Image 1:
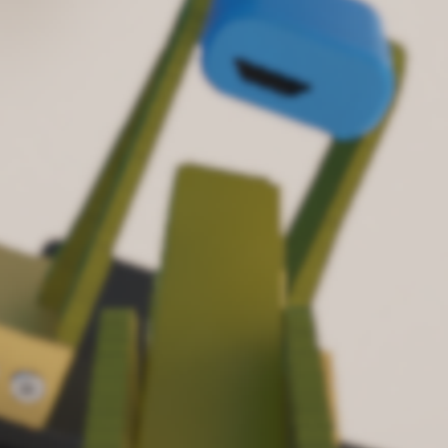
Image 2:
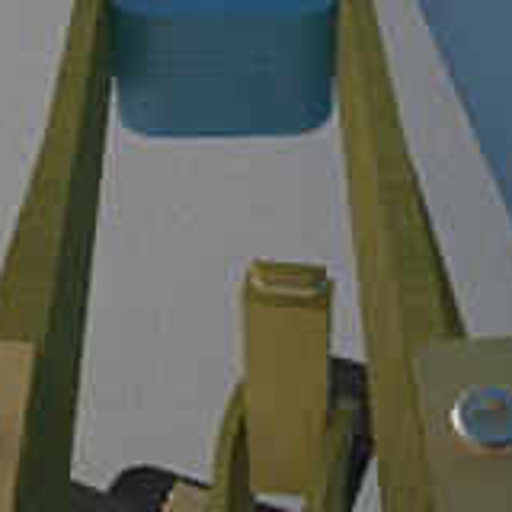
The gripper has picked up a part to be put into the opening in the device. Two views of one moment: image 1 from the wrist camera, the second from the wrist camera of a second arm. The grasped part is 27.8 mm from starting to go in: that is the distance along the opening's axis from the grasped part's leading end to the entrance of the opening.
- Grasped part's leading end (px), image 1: (225, 176)
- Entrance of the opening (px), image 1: (270, 80)
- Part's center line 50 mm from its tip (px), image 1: (208, 427)
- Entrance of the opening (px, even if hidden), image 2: (250, 115)
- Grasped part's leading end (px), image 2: (287, 268)
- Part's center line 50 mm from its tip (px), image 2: (286, 443)
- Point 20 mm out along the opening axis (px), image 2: (248, 228)
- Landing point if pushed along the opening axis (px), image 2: (294, 116)
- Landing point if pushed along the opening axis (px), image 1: (231, 68)
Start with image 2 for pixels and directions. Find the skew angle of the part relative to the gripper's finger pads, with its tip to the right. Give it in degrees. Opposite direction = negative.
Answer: -3
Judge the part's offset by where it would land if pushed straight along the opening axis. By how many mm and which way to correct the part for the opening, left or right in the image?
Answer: 5.5 mm left
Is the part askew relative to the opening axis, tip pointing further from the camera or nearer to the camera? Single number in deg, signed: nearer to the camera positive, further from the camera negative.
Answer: 5
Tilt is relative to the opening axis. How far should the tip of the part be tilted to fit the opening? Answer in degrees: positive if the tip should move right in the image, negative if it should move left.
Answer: +2°
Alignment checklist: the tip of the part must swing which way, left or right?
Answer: right
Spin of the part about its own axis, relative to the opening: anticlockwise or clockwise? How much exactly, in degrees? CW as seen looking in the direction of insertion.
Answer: Anticlockwise, 11°
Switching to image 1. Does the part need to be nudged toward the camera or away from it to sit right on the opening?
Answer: Away from it
